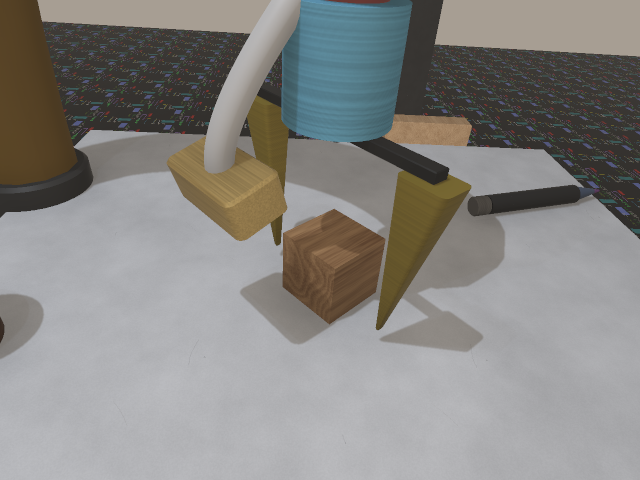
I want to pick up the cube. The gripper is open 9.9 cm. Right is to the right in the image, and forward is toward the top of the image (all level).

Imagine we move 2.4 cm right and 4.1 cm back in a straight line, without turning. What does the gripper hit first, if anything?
The cube
